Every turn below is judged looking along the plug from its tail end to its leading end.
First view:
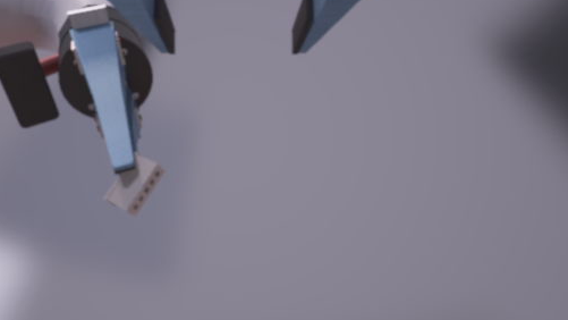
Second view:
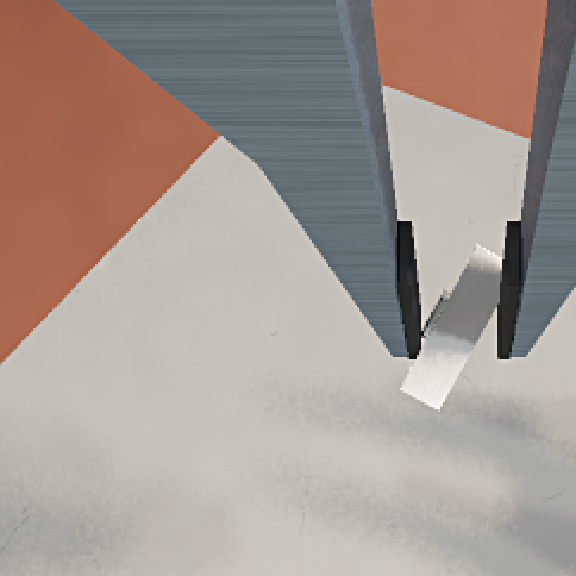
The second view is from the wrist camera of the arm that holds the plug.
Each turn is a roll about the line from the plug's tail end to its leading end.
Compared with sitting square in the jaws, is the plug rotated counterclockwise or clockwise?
clockwise

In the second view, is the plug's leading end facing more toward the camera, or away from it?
away
